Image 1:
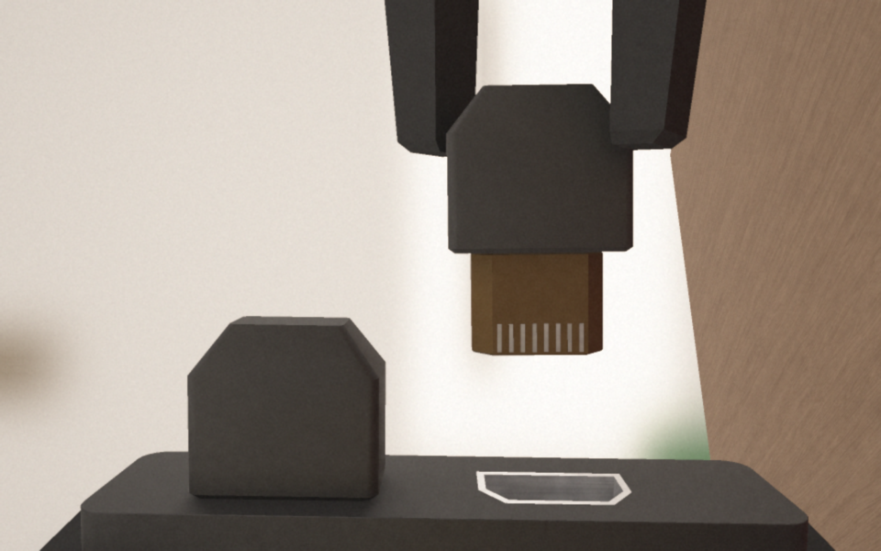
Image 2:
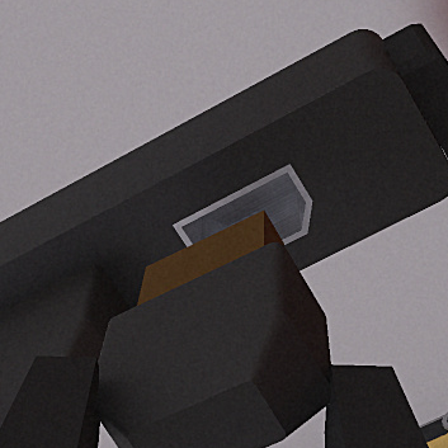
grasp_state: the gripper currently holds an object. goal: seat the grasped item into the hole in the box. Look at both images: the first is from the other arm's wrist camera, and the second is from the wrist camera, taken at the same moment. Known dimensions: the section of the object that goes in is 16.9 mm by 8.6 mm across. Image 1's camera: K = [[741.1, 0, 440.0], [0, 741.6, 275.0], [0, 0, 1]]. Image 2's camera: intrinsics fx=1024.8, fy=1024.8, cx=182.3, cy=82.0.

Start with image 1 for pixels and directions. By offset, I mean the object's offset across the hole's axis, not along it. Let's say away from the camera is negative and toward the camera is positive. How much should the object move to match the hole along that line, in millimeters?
+4.1 mm
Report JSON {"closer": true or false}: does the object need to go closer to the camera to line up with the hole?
{"closer": true}
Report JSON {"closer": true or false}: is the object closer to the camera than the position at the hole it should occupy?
{"closer": false}
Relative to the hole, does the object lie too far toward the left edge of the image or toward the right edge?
It lies too far toward the left edge.
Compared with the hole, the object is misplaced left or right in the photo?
Left
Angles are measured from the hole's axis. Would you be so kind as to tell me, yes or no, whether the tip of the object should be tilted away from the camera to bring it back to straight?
Yes
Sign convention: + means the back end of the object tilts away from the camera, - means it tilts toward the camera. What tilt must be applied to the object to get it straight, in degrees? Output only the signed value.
-1.6
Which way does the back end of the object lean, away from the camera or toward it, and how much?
Away from the camera, 1.6 degrees.
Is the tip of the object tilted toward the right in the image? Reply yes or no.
yes
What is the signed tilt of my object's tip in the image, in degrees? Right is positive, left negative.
1.7°
